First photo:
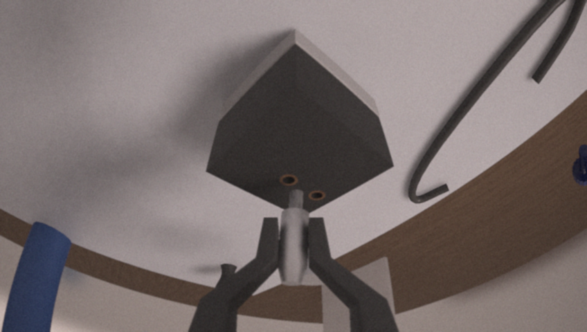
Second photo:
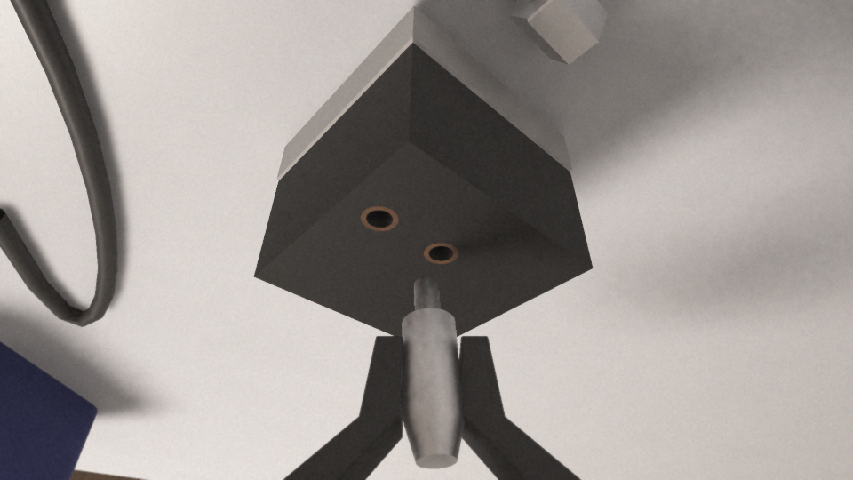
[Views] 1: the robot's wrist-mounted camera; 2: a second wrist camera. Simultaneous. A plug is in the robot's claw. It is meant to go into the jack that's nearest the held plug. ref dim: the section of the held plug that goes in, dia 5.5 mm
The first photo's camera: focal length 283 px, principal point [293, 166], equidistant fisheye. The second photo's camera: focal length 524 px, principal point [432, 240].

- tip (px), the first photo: [296, 191]
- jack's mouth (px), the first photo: [288, 180]
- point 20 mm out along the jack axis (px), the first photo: [288, 220]
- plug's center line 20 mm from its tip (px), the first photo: [294, 235]
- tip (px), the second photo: [426, 281]
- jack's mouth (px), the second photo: [441, 253]
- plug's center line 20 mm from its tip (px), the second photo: [430, 362]
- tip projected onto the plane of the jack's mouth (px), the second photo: [426, 256]
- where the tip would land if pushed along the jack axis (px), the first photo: [296, 178]

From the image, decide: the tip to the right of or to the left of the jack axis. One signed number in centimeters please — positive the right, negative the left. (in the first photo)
0.34

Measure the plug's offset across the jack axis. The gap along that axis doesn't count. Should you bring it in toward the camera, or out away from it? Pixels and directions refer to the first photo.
Out away from it

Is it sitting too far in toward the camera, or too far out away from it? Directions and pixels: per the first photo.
Too far in toward the camera

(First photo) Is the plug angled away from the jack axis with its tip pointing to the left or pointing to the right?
right

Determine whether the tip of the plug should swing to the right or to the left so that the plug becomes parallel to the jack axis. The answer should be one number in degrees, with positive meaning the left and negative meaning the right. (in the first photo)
3

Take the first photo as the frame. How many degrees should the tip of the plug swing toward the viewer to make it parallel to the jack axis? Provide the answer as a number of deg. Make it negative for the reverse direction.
-3

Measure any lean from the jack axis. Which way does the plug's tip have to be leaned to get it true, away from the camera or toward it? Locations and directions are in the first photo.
Away

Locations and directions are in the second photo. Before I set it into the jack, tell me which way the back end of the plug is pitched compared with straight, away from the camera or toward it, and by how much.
Toward the camera by 3°

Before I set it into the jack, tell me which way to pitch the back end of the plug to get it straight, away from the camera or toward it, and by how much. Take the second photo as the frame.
Away from the camera by 3°

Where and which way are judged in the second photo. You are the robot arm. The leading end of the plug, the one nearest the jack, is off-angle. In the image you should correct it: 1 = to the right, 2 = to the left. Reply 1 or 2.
1

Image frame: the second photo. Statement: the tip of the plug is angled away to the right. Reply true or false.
false
